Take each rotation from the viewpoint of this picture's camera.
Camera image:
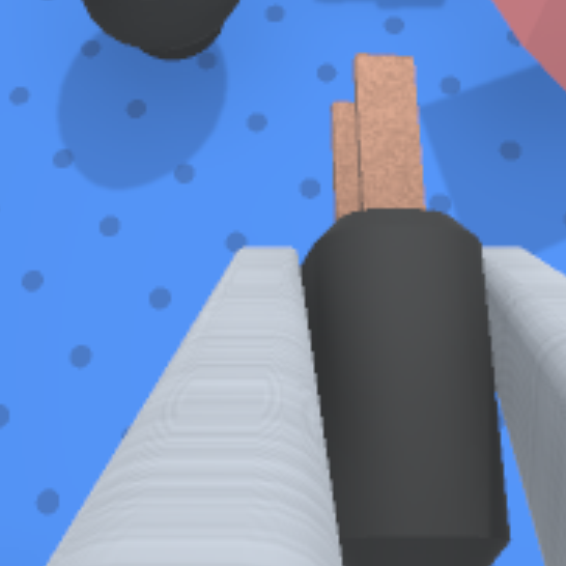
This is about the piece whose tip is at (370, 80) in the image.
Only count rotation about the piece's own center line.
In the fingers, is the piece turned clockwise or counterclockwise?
Clockwise
